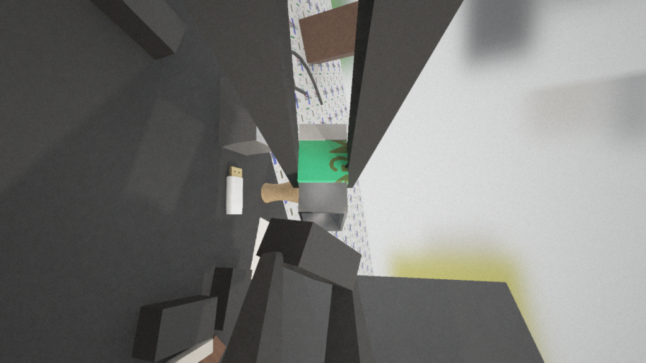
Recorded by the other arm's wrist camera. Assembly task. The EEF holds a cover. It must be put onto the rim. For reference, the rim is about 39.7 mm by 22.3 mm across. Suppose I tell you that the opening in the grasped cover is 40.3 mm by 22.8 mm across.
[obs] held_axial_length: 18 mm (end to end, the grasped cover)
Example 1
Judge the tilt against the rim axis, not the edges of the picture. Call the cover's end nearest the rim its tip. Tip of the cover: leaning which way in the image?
Right

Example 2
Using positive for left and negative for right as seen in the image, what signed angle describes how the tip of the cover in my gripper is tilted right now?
-17°

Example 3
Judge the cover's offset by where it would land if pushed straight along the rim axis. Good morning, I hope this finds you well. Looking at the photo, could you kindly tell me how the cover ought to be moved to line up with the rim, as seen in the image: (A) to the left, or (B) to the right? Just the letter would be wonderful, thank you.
B

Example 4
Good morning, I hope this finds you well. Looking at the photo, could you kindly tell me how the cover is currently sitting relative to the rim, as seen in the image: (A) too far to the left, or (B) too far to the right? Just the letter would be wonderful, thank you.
A
